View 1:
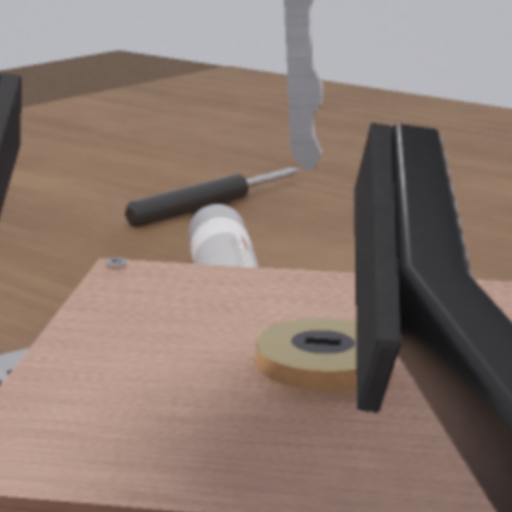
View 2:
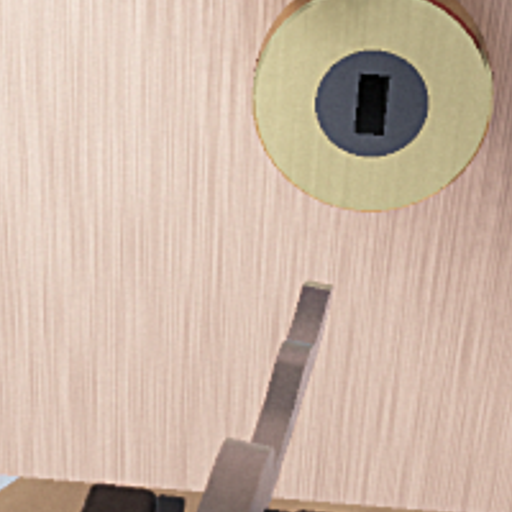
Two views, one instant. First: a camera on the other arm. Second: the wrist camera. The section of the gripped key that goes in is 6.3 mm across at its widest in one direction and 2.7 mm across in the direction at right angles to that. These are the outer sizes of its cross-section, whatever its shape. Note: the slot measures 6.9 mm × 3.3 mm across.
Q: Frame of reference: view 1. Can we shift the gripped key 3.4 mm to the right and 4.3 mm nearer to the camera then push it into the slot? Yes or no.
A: No. Tilt the gripped key's rear end 4 degrees to the right and 9 degrees nearer to the camera, pivoting on its tip. Twist it 4 degrees anticlockwise, as seen from its rear end. Then make that move, and guide it straight in.

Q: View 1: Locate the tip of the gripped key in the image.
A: (309, 168)

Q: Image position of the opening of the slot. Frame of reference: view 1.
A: (322, 341)

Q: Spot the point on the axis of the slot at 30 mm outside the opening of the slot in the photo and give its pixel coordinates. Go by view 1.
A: (327, 191)

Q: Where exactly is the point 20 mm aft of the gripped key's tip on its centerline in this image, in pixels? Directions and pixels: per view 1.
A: (304, 62)

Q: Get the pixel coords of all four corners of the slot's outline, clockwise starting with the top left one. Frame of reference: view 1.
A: (305, 337), (341, 339), (340, 346), (304, 343)

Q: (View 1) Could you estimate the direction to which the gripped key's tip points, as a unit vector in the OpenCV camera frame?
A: [0.06, 0.99, 0.11]

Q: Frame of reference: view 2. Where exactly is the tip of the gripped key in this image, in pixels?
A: (319, 290)

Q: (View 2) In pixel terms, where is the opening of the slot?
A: (371, 104)

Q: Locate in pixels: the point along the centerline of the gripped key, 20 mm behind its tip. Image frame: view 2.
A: (275, 421)

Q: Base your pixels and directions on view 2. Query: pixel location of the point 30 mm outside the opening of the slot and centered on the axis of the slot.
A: (365, 242)

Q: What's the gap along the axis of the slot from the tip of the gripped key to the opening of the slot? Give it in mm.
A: 33.1 mm

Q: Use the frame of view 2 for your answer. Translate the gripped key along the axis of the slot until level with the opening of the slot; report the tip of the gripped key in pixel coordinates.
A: (331, 133)

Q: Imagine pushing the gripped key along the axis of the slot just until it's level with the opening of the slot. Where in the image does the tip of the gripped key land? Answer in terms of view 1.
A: (305, 332)

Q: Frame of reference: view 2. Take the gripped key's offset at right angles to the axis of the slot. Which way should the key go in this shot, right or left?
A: It should go right.
